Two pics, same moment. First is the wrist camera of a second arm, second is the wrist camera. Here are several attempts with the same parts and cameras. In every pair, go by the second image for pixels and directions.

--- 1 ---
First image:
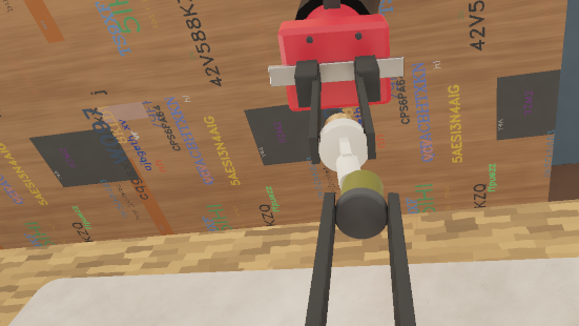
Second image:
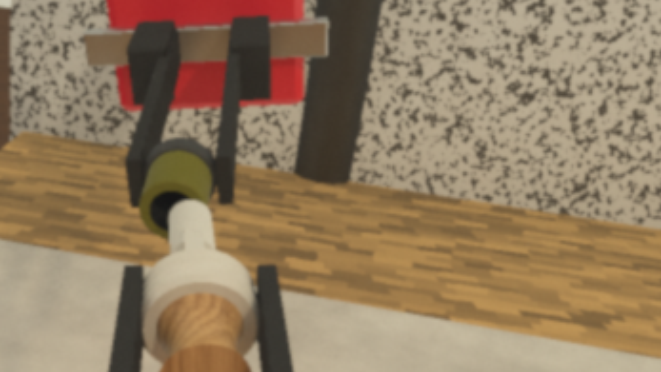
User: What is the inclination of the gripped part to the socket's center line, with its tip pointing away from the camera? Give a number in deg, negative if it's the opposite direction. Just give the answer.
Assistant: 2
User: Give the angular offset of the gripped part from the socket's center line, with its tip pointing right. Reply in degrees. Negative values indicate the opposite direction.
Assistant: -8
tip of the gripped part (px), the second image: [190, 217]
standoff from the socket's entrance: 3.5 mm

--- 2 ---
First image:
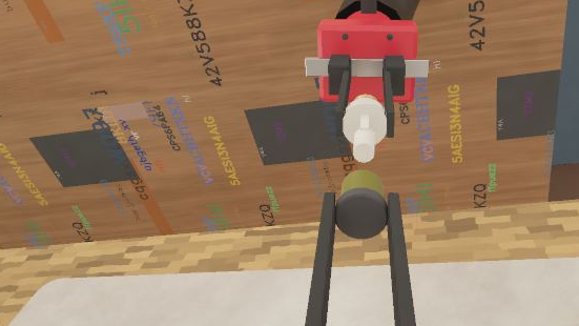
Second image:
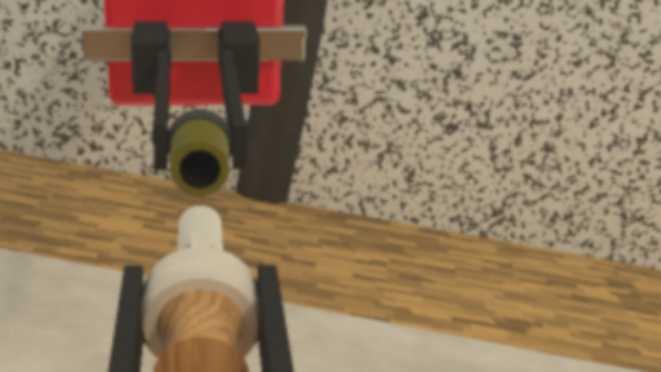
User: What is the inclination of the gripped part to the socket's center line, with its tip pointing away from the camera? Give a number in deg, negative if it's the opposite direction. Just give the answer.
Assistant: 0
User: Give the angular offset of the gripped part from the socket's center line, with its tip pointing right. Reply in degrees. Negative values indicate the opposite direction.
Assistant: 0
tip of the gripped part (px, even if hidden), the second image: [200, 223]
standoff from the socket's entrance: 35.2 mm

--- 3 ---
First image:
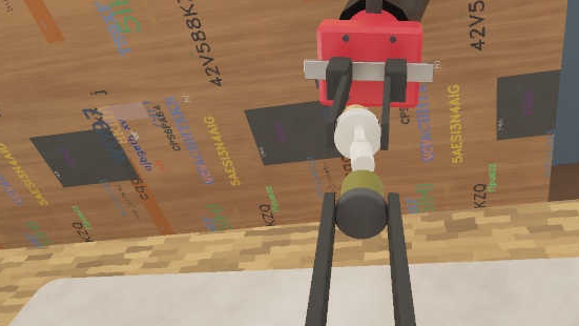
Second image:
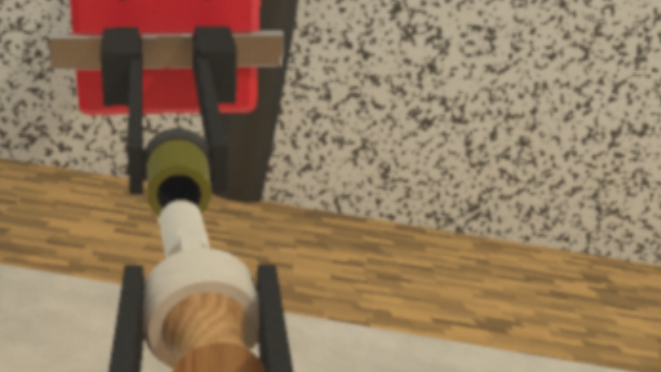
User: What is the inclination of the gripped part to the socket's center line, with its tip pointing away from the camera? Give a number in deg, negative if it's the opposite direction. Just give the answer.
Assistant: -2
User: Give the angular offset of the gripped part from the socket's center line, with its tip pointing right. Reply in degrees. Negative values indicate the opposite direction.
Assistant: -5
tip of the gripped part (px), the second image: [180, 219]
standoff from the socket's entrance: 17.4 mm

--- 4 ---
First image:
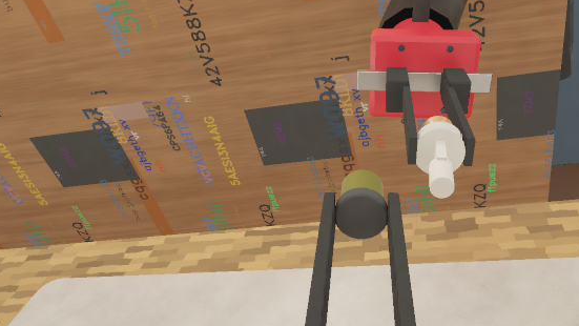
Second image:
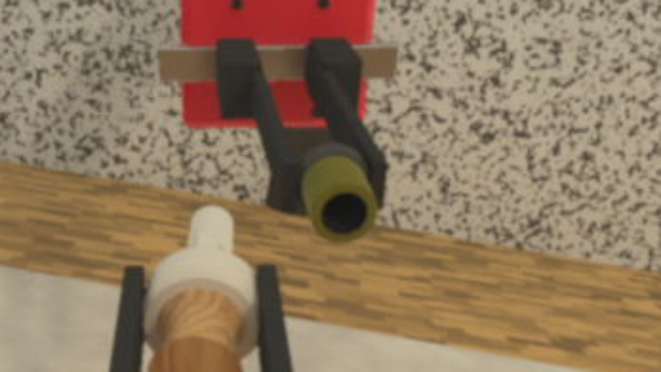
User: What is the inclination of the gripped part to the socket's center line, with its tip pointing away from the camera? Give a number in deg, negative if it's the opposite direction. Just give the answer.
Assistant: 1
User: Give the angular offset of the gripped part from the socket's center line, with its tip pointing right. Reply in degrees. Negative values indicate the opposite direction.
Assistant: 5
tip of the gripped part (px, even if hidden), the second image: [212, 224]
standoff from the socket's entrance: 2.8 mm

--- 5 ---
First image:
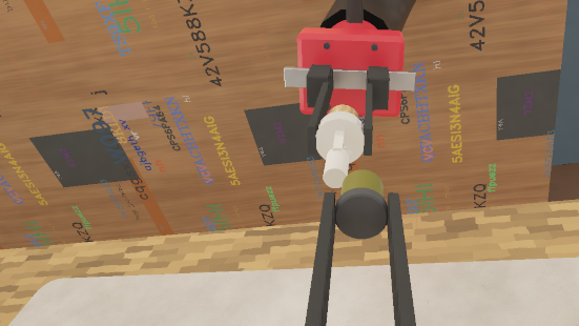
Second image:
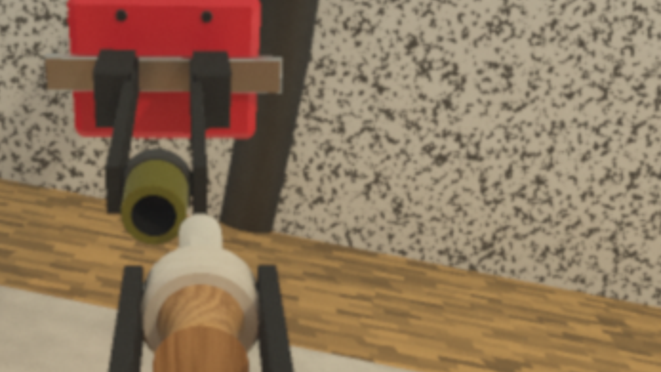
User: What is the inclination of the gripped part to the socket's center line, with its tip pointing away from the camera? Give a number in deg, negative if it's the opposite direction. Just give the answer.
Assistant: 3
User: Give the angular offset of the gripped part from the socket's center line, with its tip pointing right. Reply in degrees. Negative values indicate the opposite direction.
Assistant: 0
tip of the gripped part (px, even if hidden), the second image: [200, 233]
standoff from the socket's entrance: 9.0 mm

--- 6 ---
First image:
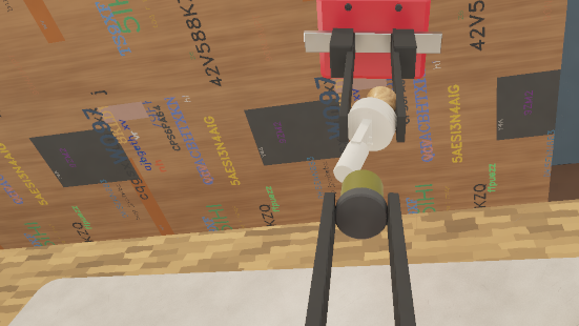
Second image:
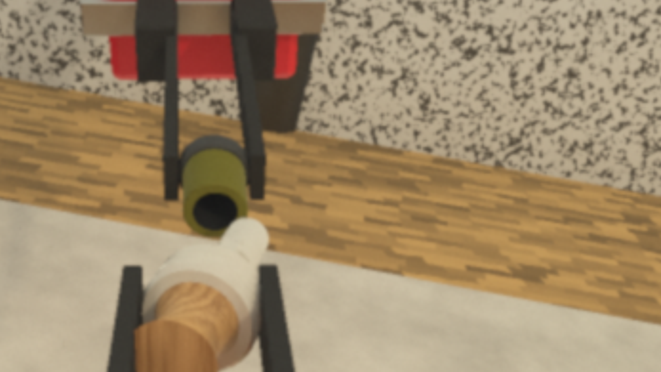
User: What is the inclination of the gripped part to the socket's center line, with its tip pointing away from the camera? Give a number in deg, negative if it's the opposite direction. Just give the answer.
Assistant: 14
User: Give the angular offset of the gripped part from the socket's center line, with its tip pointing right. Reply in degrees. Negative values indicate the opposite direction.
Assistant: 15
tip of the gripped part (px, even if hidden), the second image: [248, 237]
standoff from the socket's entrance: 11.6 mm
